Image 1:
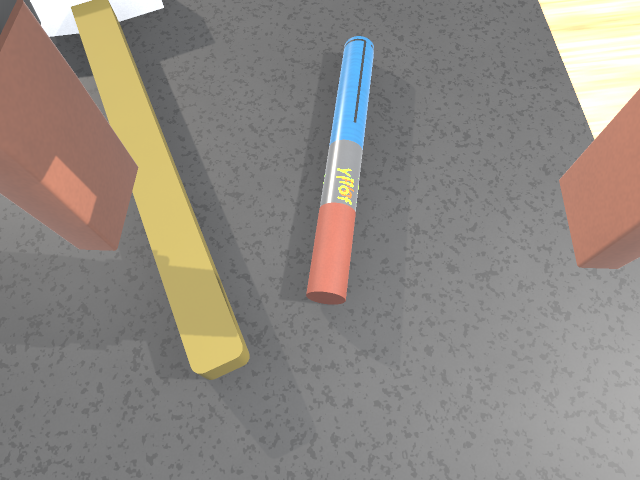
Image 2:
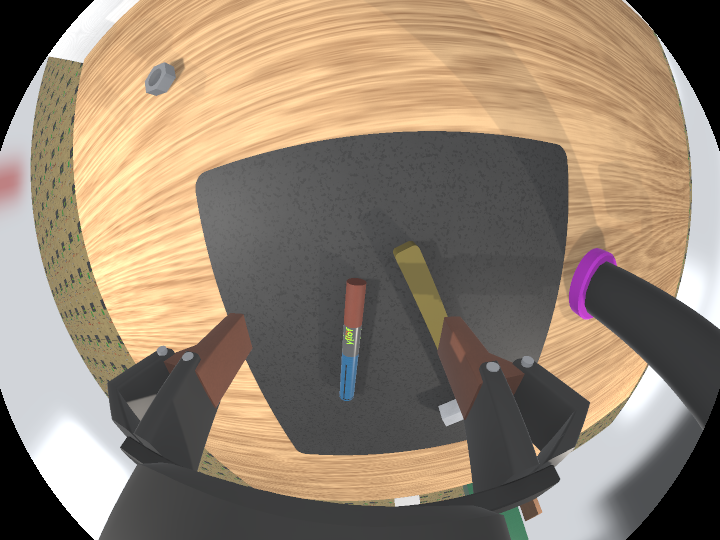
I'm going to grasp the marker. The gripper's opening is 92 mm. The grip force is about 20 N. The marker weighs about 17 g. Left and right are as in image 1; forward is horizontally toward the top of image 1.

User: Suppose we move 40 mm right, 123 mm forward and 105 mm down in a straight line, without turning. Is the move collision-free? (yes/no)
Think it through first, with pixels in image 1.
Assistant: Path of the gripper's tip: [344, 213] to [405, 103]
Height above the table: 99 mm to -6 mm
After 159 mm, a finger hits the table at [496, 122].
Answer: no
